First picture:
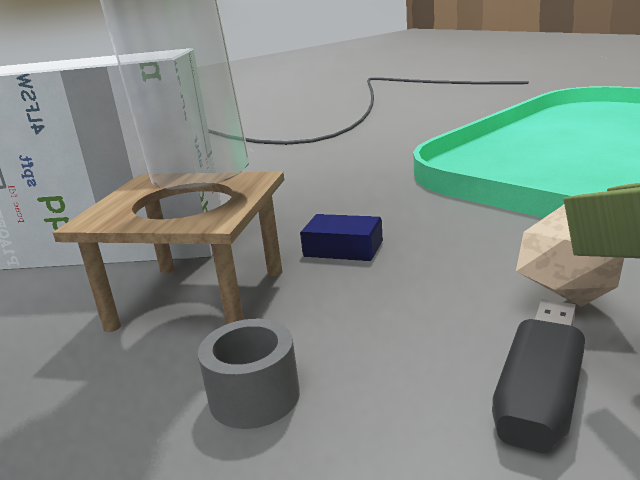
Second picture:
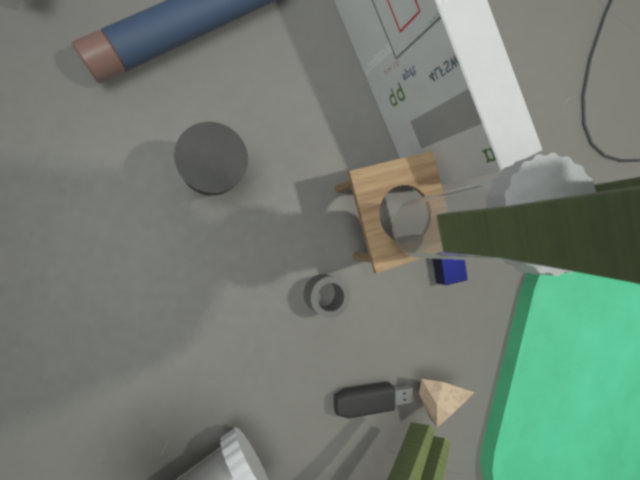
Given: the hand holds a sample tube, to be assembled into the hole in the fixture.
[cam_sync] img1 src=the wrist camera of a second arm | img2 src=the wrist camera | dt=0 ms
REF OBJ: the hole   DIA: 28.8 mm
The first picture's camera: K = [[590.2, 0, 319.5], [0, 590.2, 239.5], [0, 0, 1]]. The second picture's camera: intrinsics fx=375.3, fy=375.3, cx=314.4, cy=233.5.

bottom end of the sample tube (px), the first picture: (201,173)
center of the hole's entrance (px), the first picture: (183,199)
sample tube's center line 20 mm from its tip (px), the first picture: (184,101)
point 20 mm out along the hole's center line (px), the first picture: (169,131)
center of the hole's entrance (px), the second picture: (405,214)
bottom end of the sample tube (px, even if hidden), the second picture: (417,228)
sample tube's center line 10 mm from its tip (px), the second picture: (429,227)
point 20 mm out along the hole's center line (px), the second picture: (429,211)
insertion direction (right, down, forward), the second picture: [-0.29, 0.01, 0.96]
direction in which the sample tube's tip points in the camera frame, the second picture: [-0.25, 0.04, 0.97]
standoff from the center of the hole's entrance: 8.0 mm
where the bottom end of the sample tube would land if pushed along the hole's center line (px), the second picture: (408,229)
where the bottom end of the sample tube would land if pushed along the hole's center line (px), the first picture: (206,200)
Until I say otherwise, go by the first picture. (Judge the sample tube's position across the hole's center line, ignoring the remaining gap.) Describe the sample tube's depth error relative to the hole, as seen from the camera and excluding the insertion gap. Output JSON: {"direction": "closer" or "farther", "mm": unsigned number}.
{"direction": "closer", "mm": 3.8}
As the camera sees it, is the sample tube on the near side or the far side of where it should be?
the near side
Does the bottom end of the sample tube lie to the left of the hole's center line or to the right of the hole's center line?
right
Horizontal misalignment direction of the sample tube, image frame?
right
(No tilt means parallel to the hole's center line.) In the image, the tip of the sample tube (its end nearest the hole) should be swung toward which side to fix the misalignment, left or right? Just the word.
left
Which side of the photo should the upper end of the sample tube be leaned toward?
The right.
